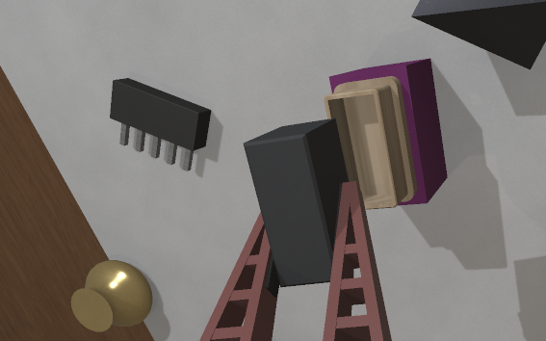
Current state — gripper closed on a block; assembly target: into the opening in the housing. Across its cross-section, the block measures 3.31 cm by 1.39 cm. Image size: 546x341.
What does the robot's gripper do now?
Swing the block's tail end 7 degrees left, pivoting on its leading end. Move the block 2.2 mm left and 1.2 mm up in the image. Then push it straight in.
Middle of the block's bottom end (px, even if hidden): [323, 186]
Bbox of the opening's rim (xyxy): [327, 93, 392, 207]
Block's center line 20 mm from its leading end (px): [297, 210]
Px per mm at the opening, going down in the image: 3.2
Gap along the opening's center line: 33.4 mm
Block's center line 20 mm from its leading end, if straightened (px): [287, 211]
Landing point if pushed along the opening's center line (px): [367, 156]
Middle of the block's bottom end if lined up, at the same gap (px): [315, 181]
